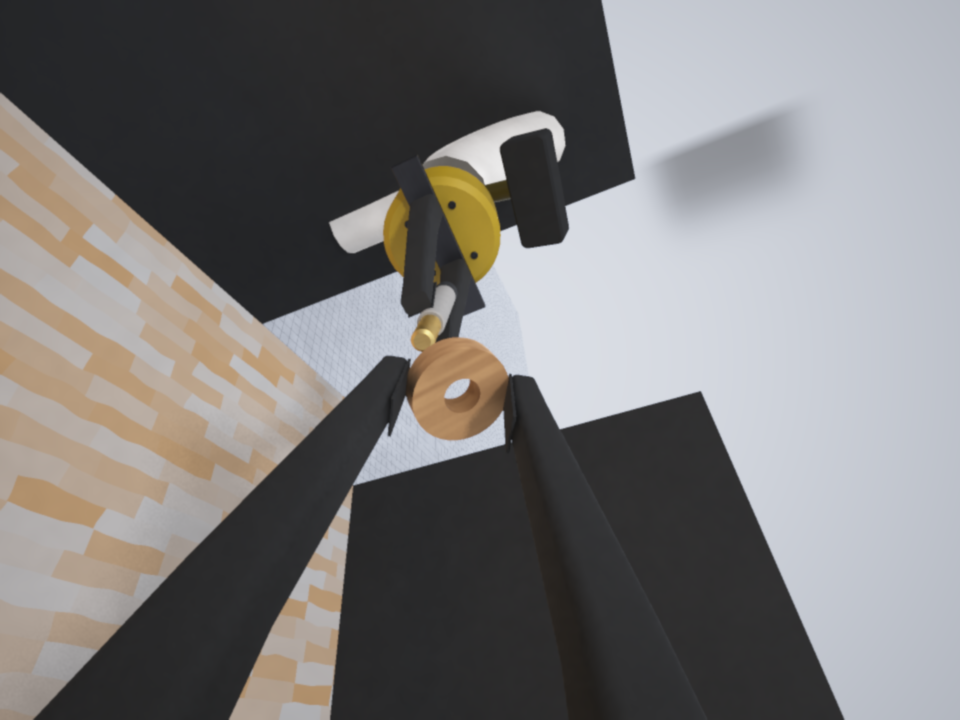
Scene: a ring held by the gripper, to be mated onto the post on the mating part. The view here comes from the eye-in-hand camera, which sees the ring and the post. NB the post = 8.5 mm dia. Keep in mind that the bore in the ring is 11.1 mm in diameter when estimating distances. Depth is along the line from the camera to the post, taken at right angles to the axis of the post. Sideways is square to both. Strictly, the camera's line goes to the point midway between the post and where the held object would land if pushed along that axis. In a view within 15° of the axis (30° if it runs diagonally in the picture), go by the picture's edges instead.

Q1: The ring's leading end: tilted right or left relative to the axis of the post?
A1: Left
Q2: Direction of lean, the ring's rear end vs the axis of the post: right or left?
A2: Right
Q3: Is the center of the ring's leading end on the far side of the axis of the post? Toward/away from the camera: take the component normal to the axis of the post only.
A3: Yes
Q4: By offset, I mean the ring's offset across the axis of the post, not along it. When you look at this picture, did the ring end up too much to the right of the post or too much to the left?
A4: right
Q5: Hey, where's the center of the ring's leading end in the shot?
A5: (452, 382)
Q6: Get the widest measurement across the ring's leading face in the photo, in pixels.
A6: 97 px
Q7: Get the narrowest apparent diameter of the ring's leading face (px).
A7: 82 px
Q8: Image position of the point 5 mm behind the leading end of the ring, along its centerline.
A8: (457, 389)
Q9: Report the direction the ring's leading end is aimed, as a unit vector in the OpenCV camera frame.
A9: [-0.35, -0.39, 0.85]
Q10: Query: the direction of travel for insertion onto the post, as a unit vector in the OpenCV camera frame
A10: [0.04, -0.34, 0.94]
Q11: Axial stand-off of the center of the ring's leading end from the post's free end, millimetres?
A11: 23.3 mm
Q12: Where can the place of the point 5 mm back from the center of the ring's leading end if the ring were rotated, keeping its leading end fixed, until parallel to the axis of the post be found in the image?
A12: (451, 388)
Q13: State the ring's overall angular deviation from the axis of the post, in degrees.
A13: 23°
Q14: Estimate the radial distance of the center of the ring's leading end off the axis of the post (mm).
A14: 13.9 mm
